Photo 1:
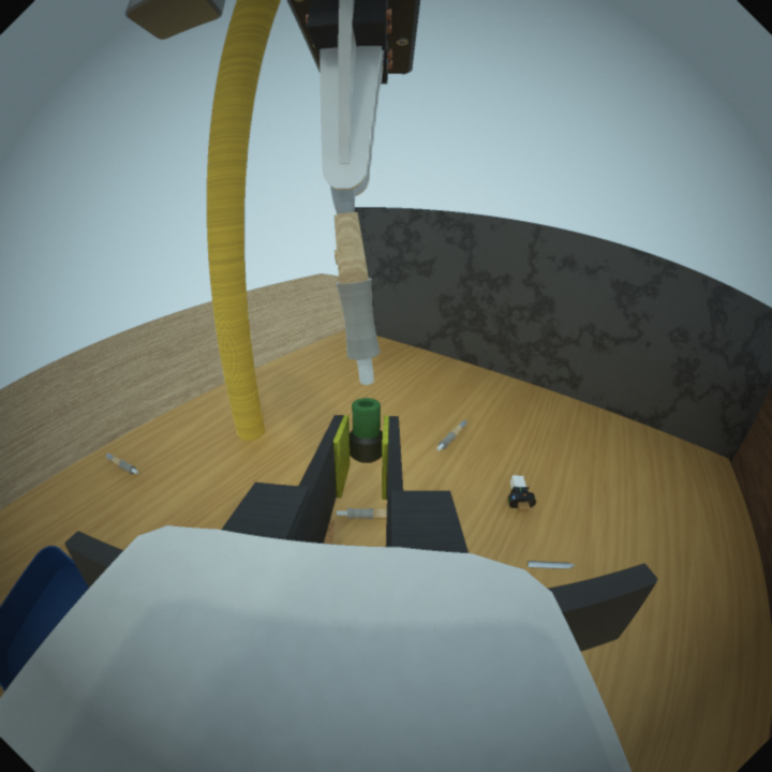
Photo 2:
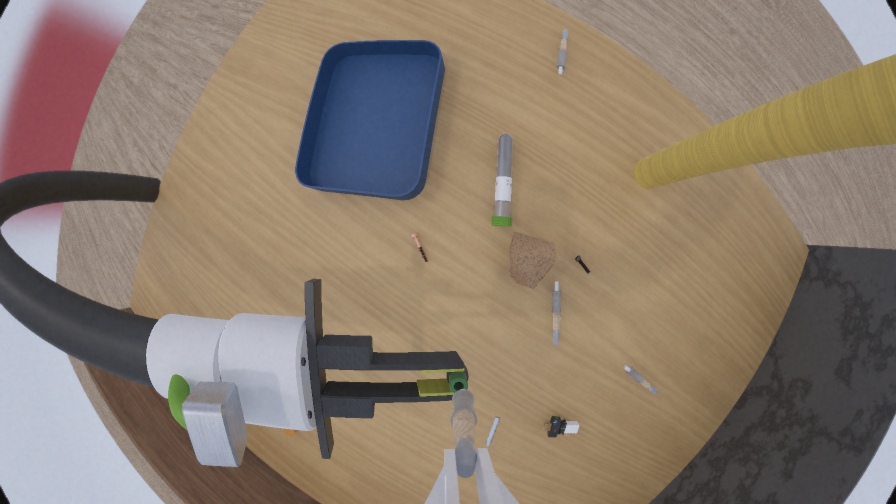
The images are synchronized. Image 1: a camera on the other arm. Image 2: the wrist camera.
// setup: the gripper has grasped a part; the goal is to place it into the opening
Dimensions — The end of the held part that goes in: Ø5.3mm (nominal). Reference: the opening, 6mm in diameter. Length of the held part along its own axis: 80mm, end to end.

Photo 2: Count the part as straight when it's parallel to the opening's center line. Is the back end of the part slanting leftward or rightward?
It slants leftward.
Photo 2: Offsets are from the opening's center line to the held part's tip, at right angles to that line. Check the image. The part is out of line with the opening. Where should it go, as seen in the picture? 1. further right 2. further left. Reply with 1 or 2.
2
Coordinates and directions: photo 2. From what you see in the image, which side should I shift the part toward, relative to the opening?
The left
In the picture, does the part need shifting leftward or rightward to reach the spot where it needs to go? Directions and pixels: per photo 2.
It needs shifting leftward.
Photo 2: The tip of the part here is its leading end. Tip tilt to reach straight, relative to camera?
8° toward the camera.
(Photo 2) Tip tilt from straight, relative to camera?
8° away from the camera.
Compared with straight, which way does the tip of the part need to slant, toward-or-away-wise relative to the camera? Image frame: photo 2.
Toward the camera
